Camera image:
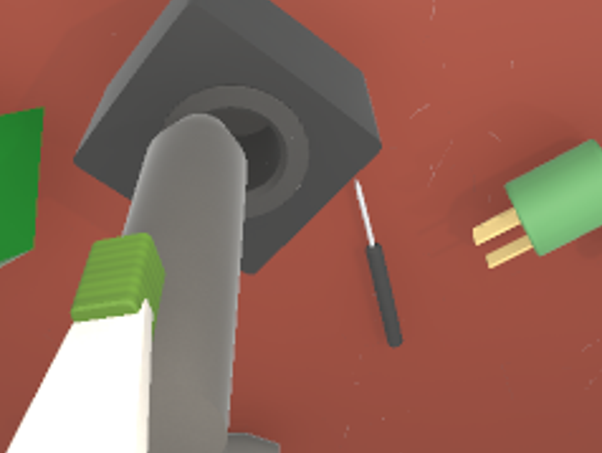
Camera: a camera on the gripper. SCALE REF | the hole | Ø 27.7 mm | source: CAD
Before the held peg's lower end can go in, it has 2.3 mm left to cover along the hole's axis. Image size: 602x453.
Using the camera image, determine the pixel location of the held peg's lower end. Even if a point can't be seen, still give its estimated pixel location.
(200,138)

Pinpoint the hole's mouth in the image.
(232,156)

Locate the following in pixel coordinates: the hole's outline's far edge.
(226,195)

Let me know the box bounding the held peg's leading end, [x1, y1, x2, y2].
[173, 113, 228, 162]

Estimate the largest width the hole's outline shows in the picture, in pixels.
95 px

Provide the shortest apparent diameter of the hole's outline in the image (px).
82 px

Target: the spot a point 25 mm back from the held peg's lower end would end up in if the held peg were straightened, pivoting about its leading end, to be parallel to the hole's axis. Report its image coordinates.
(192,184)

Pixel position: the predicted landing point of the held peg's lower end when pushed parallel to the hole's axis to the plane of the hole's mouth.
(201,134)

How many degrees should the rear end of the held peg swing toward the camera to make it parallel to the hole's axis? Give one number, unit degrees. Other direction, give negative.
0

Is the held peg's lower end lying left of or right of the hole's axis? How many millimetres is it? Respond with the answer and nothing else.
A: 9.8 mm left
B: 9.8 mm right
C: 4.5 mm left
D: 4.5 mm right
A

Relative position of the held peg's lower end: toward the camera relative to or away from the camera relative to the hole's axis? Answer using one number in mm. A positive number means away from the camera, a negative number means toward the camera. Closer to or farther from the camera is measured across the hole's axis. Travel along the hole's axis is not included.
-5.5

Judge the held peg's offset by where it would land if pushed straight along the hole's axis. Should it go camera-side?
No.
